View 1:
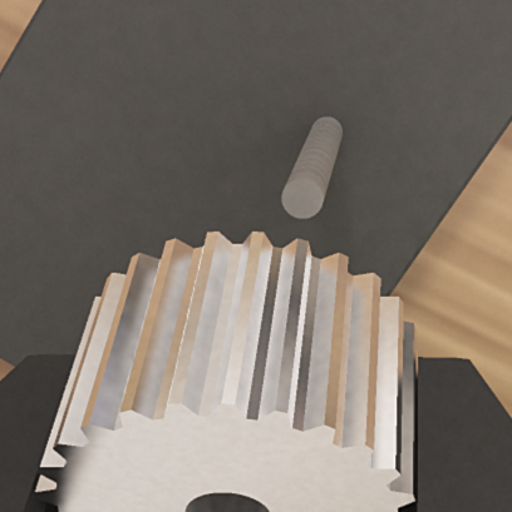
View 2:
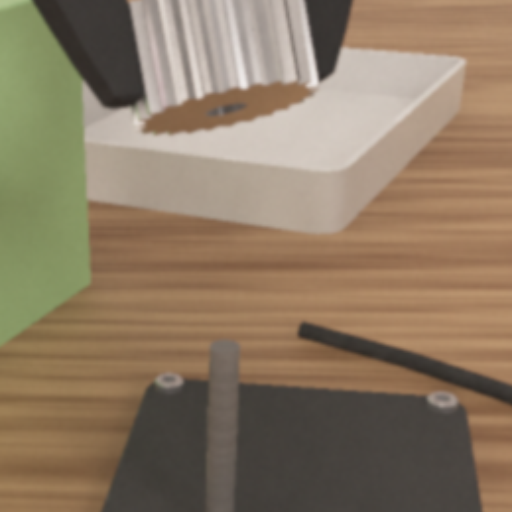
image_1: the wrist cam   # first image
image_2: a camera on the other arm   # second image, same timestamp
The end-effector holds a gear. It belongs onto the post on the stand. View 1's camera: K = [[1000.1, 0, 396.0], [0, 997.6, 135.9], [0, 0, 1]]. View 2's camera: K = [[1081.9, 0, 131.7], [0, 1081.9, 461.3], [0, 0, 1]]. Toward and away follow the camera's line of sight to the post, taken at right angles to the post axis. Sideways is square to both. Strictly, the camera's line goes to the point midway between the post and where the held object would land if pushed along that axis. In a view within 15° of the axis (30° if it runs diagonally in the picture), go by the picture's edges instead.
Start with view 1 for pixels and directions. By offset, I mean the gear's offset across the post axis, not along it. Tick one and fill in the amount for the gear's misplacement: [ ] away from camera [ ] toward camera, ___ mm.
Away from camera, 2.4 mm

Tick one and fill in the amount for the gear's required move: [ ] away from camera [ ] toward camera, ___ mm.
Toward camera, 2.4 mm

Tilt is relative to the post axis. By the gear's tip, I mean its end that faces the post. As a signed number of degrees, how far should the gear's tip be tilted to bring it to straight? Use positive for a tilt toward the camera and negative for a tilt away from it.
-27°

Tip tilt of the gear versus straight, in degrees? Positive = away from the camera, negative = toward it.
-27°
